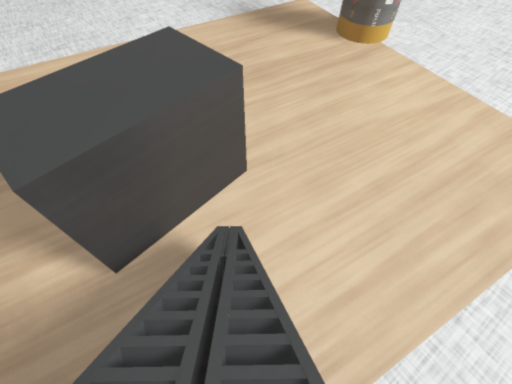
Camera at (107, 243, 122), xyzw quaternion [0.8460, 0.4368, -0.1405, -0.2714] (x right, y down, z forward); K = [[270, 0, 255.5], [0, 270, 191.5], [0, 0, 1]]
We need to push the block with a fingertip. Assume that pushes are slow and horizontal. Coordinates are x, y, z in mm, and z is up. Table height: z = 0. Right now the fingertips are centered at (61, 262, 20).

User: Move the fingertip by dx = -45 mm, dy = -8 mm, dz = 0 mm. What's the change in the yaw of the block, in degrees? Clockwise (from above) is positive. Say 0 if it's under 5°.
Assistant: 0

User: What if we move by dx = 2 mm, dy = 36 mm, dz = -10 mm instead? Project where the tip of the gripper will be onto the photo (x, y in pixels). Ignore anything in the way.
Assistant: (296, 212)

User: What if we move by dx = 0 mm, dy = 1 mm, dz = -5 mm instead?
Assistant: (232, 243)

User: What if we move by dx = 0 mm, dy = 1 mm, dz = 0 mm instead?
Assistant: (232, 238)

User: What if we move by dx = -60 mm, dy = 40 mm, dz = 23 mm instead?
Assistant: (230, 85)
